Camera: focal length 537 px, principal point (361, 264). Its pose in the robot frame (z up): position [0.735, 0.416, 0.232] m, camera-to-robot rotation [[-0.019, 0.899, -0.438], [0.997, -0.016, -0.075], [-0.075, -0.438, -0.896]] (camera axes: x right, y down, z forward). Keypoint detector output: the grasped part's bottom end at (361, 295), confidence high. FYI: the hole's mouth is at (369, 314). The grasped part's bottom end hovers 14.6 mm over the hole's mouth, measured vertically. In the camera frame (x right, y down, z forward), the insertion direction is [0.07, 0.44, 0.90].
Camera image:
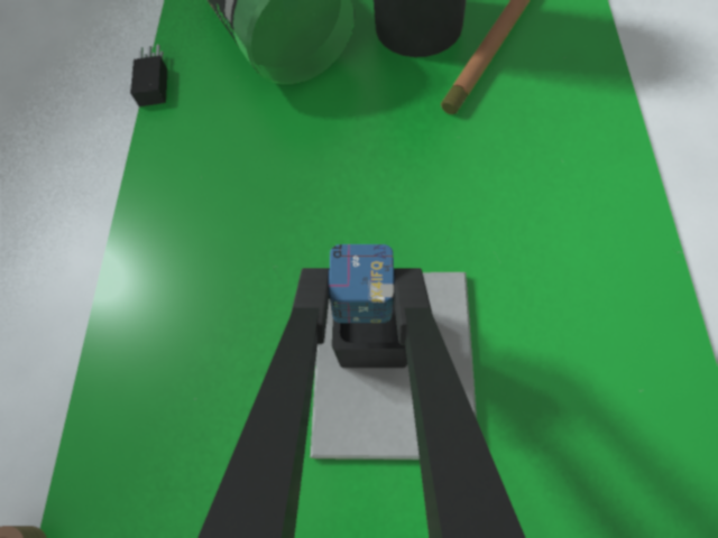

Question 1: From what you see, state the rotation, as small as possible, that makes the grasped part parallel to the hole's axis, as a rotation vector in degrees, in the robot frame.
[4, 1, 0]

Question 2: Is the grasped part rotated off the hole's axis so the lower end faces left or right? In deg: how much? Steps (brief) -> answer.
Lower end at (361, 295)
20 mm back along its center line: (361, 272)
If it were straight, that would be at (357, 273)
The difference has a component of 4.5 px right
At about 2.93 px/mm, that's 4.5 / 2.93 = 1.5 mm
Its tail end leans asin(1.5 / 20) = 4° that way, so its lower end points left
=> 4° left

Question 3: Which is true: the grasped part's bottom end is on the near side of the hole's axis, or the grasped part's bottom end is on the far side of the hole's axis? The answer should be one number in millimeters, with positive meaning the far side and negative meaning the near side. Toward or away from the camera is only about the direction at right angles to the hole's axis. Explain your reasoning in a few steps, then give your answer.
Lower end at (361, 295), hole at (369, 314)
Gap along the axis ≈ 14.6 mm
Pushed straight in, it lands at (364, 309)
Its miss has a component of 5.0 px to the far side
Scale that way ≈ 2.35 px/mm
Offset = 5.0 / 2.35 = 2.1 mm
=> 2.1

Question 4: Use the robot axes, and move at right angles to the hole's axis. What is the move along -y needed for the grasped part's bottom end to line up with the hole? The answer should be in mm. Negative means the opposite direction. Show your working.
Move right ≈ 1.8 mm, along [-0.18, 0.98, 0.00]
Move to the far side ≈ -2.1 mm, along [-0.98, -0.18, 0.00]
y: 1.8 × 0.98 + -2.1 × -0.18 = 2.1 mm
=> -2.1

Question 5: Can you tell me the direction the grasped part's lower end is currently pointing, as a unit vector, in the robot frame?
[0.02, -0.07, -1.00]

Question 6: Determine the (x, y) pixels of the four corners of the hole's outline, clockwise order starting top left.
(341, 287), (399, 286), (399, 342), (339, 342)

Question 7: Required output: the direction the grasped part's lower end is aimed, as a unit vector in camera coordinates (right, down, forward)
[0.00, 0.46, 0.89]

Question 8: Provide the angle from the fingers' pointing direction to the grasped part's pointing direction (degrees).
52

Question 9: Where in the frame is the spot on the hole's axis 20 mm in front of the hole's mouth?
(366, 294)

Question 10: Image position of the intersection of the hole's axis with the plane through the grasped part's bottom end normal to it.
(367, 300)
